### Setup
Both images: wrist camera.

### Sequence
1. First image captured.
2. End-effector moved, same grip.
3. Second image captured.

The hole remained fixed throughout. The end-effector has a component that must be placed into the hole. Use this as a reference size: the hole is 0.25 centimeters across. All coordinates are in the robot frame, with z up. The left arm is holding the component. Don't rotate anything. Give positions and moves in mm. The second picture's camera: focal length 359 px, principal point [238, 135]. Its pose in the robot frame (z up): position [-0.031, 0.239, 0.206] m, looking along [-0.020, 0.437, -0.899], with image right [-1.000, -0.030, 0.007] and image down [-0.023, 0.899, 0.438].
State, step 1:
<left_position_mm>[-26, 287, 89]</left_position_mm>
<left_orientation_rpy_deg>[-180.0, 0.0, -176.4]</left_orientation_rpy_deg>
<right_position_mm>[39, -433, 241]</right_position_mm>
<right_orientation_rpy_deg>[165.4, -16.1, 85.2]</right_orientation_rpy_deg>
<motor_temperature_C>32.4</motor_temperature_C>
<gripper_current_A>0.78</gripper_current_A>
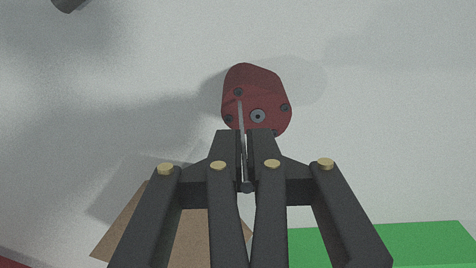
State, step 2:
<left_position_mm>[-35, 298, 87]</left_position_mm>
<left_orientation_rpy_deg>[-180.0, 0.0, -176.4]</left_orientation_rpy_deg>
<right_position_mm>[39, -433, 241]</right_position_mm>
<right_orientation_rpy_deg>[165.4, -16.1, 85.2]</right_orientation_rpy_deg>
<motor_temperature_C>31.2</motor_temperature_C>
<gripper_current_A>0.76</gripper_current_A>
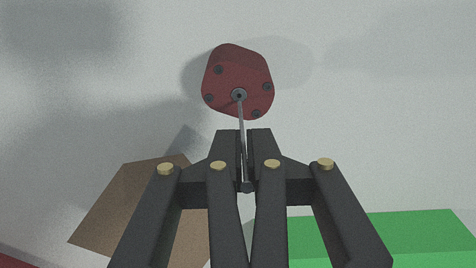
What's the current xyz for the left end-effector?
[-35, 298, 87]
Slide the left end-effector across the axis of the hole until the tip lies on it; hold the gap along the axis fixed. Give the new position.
[-35, 296, 87]
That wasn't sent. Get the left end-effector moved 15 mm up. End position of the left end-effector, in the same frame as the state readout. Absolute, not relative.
[-35, 298, 102]
